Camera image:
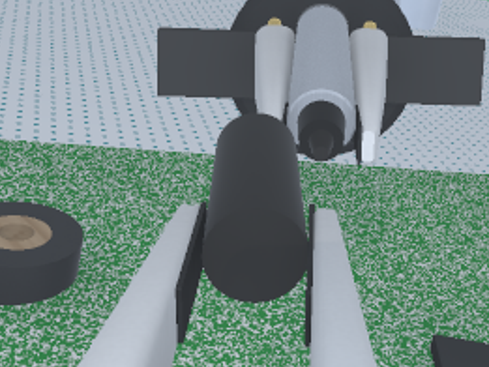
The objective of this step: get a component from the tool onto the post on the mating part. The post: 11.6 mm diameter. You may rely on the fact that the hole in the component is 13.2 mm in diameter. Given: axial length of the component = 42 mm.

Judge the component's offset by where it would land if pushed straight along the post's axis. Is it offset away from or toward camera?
Toward

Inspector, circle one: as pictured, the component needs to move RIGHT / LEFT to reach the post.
Right

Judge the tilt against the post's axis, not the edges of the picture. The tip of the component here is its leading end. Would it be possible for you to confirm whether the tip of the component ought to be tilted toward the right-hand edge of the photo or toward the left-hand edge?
It ought to be tilted toward the right-hand edge.

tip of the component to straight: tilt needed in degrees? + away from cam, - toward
-3°

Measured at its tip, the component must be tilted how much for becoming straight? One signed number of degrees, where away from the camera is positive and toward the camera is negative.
-3°

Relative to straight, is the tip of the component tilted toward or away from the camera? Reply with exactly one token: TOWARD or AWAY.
AWAY
